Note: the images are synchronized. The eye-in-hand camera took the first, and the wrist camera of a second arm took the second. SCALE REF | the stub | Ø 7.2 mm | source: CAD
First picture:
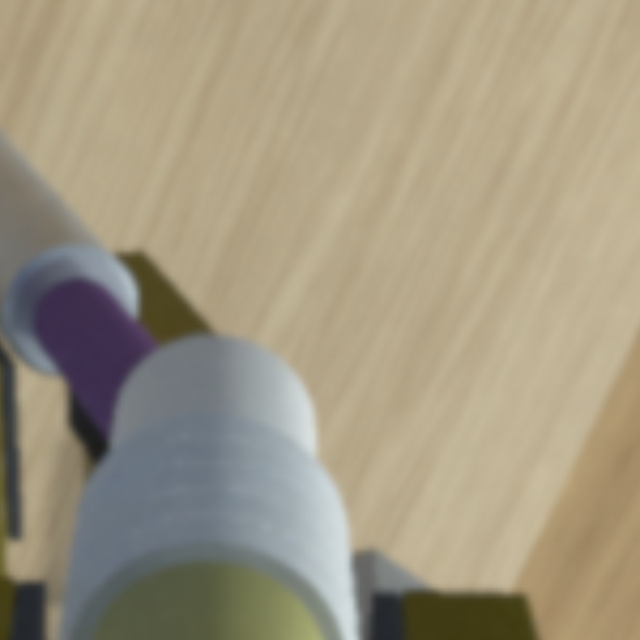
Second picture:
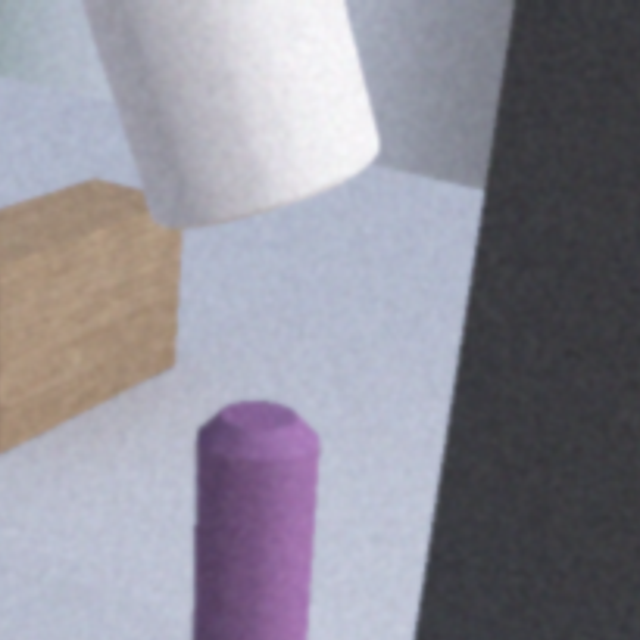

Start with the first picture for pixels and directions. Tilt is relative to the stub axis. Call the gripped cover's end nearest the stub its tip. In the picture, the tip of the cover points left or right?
right
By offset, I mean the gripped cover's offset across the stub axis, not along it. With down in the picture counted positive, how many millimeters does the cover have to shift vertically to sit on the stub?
5.0 mm
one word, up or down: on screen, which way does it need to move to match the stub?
down
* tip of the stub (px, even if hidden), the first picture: (165, 432)
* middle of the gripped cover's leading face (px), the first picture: (214, 427)
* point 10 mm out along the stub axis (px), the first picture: (211, 489)
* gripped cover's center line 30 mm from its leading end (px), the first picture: (208, 634)
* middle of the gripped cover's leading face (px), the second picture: (265, 186)
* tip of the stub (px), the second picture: (259, 414)
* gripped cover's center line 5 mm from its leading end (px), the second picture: (238, 91)
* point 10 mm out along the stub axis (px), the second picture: (266, 232)
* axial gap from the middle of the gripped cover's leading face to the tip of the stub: 11.1 mm
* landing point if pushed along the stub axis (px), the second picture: (257, 384)
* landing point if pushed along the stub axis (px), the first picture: (162, 366)
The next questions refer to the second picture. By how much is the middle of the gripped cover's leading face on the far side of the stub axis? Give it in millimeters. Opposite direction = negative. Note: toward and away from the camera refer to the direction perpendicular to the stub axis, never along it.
5.0
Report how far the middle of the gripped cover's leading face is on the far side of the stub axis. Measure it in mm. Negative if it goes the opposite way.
5.0
